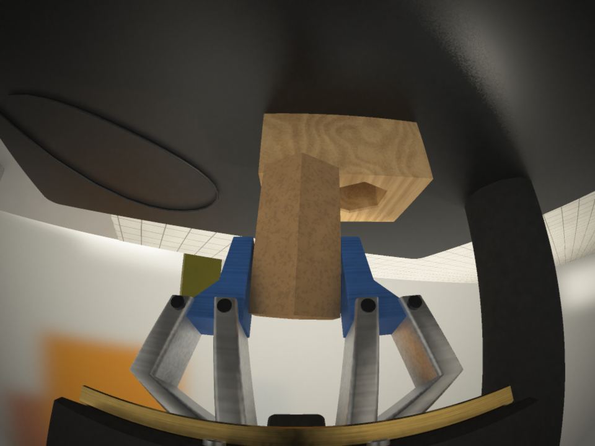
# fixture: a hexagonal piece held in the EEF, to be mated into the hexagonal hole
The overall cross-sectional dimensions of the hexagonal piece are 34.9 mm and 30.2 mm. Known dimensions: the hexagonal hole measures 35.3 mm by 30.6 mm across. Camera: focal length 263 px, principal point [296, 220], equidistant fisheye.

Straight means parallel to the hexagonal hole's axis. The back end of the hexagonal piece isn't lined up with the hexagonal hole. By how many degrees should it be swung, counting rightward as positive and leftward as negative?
+2.3°
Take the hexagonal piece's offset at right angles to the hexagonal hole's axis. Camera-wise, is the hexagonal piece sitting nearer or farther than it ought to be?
nearer
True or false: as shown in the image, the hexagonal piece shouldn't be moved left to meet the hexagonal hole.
True
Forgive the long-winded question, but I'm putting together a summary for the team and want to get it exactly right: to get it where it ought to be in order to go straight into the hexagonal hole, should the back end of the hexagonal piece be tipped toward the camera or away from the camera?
Away
